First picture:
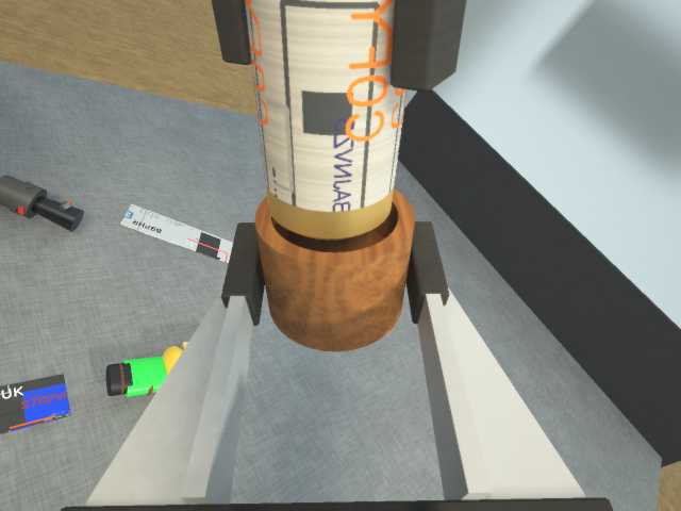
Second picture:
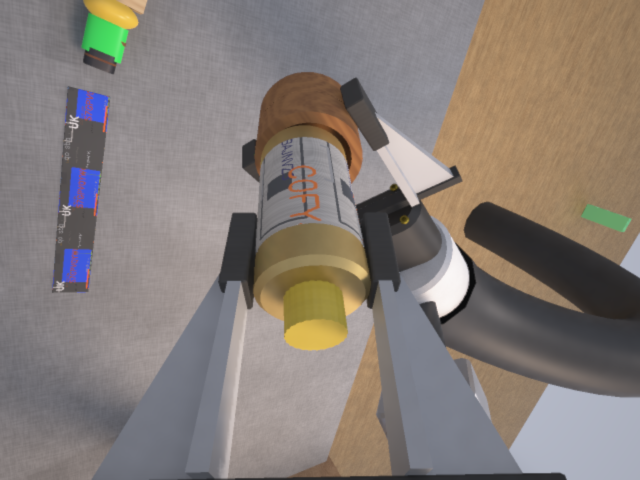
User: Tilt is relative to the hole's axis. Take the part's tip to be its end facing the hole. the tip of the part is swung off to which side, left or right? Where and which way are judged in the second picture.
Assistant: left
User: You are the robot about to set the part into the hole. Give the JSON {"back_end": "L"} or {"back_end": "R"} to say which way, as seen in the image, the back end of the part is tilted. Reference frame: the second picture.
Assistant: {"back_end": "R"}
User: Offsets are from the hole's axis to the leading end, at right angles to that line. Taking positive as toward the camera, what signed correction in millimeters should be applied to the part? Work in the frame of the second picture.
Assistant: -1.0 mm
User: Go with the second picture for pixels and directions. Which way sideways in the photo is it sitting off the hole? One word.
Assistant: left
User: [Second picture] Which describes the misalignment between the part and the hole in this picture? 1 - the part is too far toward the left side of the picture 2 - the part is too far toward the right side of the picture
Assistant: 1
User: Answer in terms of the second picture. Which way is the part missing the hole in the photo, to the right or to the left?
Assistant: It's missing it to the left.
